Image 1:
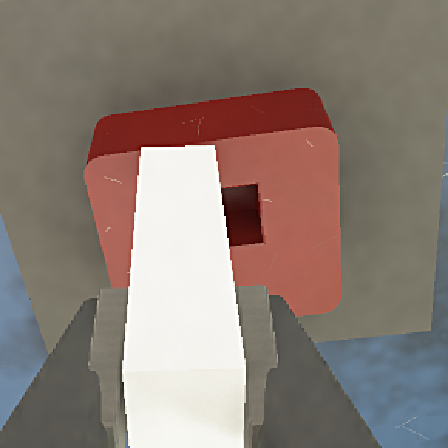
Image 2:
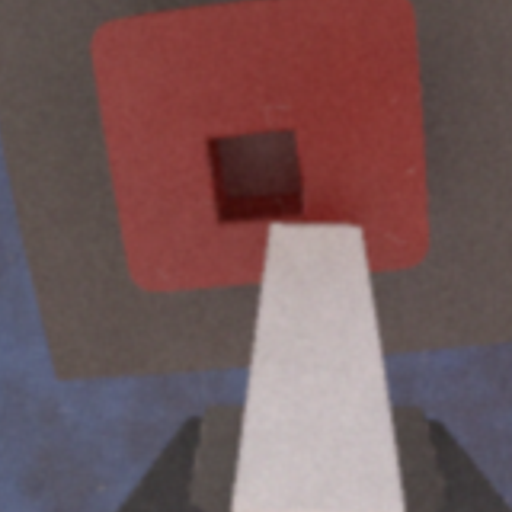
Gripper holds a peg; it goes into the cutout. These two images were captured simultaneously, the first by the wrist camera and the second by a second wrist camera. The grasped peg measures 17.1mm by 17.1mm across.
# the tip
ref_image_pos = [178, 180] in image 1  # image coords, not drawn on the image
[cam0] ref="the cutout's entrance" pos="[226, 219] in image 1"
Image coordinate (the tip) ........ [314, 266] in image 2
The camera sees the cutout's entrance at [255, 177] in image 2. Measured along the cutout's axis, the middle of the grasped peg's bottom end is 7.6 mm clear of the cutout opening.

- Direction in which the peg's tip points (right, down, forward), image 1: [0.00, -0.54, 0.84]
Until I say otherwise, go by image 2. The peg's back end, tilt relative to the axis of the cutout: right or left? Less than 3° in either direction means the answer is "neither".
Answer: neither
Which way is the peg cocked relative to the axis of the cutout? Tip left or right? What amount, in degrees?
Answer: Right, 1°
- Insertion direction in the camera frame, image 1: [0.02, -0.58, 0.81]
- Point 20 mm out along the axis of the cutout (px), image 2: [250, 206]
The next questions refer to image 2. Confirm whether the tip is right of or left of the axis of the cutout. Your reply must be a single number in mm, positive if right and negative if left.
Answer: 12
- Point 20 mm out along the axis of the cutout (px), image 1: [230, 263]
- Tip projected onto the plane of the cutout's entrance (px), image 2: [313, 252]
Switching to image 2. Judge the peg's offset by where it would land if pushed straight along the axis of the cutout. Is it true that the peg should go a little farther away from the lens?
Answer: No
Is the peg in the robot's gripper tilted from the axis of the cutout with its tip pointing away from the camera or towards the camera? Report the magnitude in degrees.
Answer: Towards, 3°
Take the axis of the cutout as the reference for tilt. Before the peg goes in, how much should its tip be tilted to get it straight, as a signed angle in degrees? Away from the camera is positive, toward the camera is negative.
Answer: +3°
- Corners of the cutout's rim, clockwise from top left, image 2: [206, 139], [295, 129], [304, 215], [217, 224]
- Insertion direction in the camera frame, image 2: [0.03, -0.37, 0.93]
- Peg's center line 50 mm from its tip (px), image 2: [315, 412]
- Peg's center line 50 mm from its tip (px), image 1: [182, 299]
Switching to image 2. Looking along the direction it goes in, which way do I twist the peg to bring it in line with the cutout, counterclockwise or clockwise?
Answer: Twist it 7° counterclockwise.
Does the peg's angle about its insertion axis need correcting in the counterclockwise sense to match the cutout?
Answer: Yes.
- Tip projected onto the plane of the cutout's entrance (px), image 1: [178, 165]
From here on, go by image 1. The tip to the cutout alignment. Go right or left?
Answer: Right
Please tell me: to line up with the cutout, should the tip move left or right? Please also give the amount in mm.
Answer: Right, 11 mm
